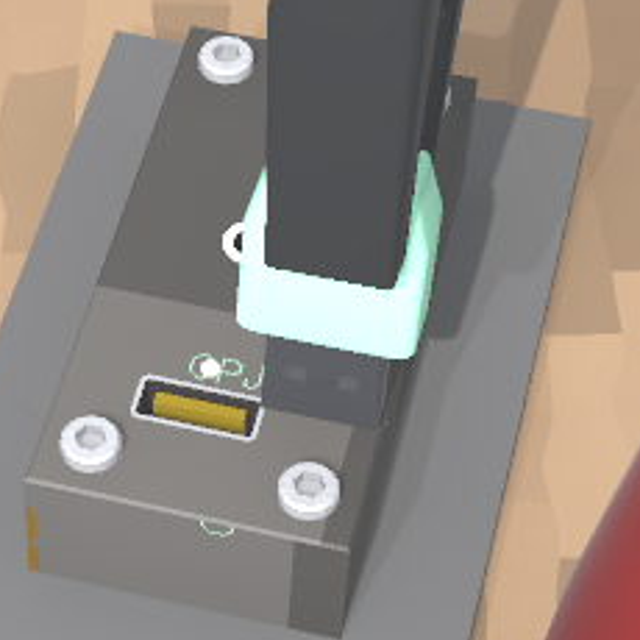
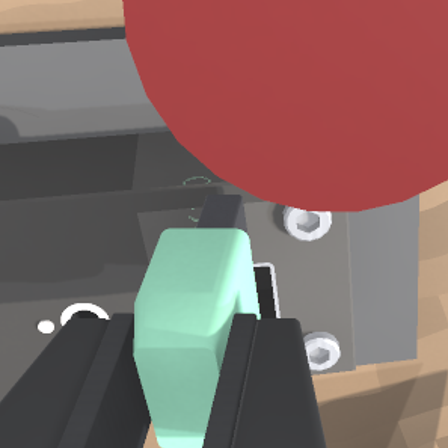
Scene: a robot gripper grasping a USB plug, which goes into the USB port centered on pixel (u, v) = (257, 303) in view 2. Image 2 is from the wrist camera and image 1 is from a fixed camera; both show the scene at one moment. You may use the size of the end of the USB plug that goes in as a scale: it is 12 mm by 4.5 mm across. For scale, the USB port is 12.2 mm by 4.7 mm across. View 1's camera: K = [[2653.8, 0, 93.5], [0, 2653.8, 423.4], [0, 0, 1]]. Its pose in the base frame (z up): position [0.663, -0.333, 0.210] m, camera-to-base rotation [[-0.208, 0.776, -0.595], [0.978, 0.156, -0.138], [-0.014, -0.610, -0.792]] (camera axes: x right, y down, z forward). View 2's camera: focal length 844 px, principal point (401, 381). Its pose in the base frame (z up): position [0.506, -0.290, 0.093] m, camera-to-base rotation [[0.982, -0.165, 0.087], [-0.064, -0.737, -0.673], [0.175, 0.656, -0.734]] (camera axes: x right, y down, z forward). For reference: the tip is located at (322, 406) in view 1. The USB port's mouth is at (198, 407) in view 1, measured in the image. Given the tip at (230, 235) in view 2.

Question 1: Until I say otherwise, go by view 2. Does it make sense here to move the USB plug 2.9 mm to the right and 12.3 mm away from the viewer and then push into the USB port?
Not yet. Tilt the USB plug's tail end 10.0° to the right, pivoting on its tip. Then make that move, and guide it straight in.

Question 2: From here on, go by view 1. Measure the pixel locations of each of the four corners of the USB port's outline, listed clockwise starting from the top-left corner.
(146, 378), (261, 402), (250, 437), (134, 413)

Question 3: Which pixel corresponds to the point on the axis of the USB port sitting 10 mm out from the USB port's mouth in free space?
(199, 345)

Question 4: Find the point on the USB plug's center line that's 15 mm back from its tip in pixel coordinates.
(334, 292)

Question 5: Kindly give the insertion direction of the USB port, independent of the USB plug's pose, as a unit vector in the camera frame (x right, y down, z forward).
[0.01, 0.61, 0.79]

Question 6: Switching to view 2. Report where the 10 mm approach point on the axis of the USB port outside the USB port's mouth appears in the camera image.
(261, 348)

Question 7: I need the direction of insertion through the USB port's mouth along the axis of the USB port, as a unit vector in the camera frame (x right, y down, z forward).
[-0.17, -0.66, 0.73]

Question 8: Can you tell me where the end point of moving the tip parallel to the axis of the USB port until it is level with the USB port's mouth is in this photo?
(230, 228)

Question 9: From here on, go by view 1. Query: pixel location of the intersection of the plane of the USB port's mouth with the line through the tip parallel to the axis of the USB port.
(321, 417)
